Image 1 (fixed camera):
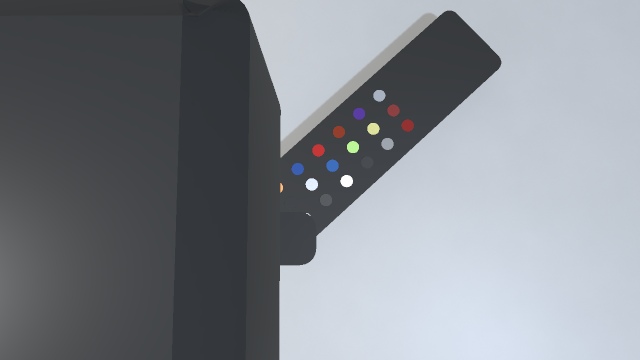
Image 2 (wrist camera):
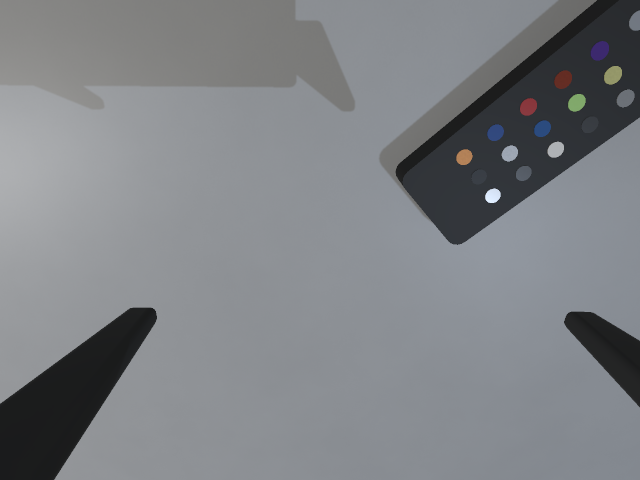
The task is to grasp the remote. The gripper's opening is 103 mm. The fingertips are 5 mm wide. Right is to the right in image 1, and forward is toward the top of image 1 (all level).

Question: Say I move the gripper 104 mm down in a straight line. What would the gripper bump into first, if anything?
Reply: The remote
